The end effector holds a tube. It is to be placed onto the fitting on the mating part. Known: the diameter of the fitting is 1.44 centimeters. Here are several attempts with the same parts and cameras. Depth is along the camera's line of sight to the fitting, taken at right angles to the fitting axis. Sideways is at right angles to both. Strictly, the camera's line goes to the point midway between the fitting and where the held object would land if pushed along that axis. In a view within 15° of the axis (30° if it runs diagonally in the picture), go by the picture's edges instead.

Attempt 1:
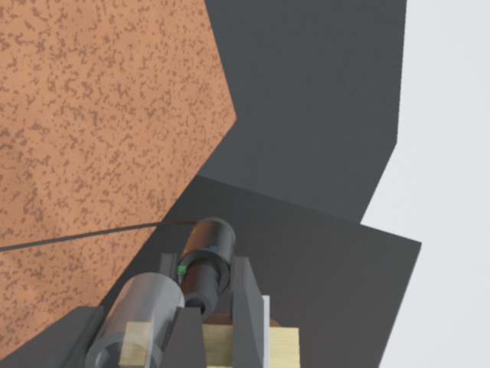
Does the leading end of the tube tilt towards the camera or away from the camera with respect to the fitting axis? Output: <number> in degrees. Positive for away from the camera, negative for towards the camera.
-2
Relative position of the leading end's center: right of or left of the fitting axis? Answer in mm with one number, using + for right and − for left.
-14
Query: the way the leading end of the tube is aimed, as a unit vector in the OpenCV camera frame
[0.00, -0.25, 0.97]

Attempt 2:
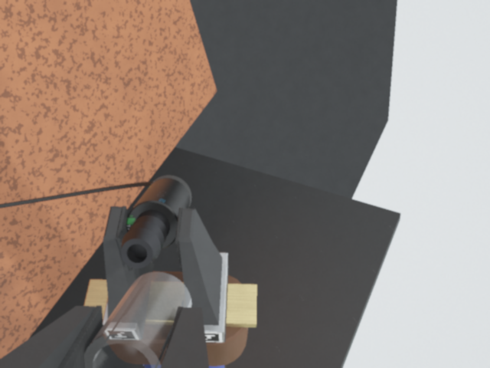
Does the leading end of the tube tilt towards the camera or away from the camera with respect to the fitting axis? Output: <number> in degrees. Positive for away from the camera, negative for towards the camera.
-4
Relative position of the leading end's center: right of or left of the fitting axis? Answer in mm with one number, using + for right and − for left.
13
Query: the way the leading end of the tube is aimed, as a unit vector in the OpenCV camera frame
[0.11, -0.28, 0.96]

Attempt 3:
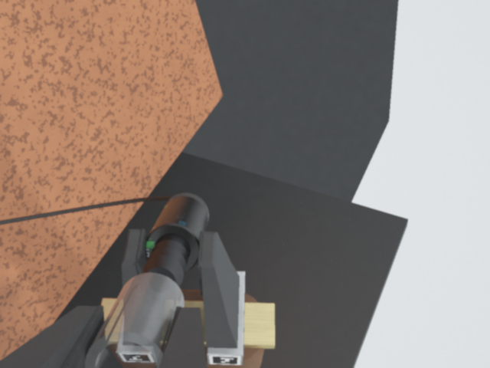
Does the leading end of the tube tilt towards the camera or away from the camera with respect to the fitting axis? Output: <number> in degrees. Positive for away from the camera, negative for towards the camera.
0
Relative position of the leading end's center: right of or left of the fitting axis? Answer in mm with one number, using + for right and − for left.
0
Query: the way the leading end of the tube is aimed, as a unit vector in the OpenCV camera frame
[0.00, -0.25, 0.97]

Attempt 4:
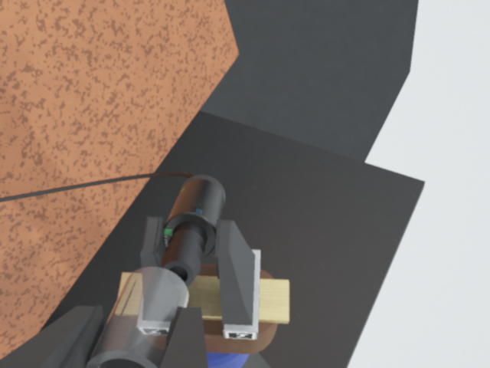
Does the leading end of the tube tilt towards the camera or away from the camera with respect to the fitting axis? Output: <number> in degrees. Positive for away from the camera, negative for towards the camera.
-7
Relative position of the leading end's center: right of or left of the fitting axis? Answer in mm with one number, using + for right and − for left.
-5
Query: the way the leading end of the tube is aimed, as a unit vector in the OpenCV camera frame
[0.07, -0.45, 0.89]

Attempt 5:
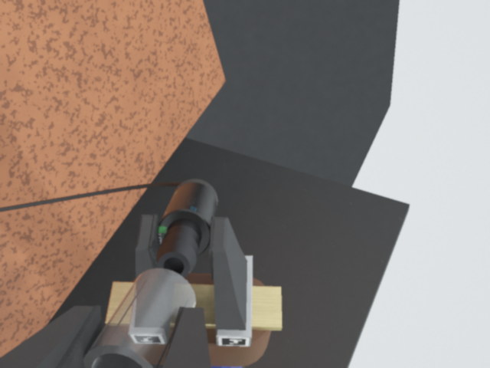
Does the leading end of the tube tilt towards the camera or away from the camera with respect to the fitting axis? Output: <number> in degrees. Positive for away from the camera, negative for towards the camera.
-10
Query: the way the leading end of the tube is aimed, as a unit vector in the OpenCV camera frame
[0.18, -0.40, 0.90]

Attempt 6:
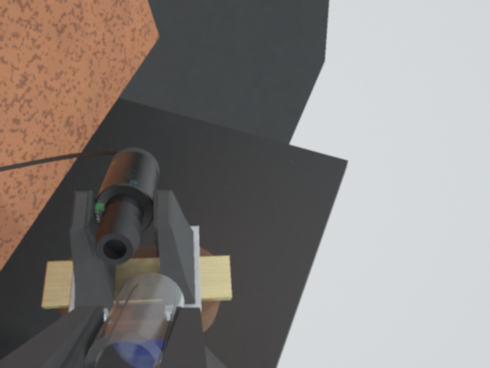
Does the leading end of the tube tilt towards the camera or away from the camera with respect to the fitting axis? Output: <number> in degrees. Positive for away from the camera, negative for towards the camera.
5
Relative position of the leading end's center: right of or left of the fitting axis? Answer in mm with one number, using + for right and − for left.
14
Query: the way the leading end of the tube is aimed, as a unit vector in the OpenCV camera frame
[0.00, -0.25, 0.97]

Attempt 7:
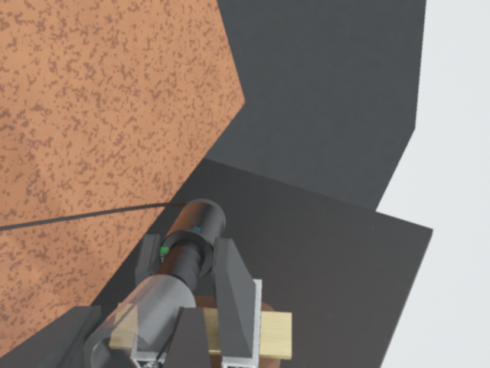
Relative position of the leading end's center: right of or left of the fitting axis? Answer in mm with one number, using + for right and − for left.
0
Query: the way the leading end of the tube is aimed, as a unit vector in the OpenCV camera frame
[0.17, -0.19, 0.97]

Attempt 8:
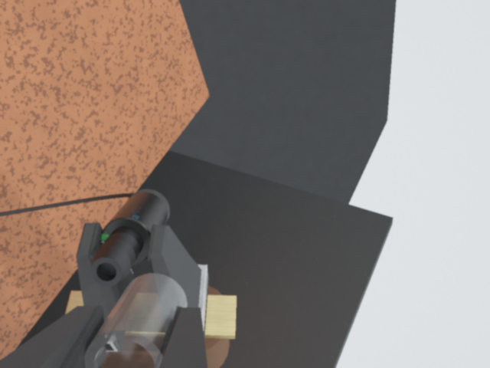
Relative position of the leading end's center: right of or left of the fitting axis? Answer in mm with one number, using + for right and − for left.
19
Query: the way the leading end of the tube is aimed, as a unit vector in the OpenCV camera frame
[0.04, -0.23, 0.97]
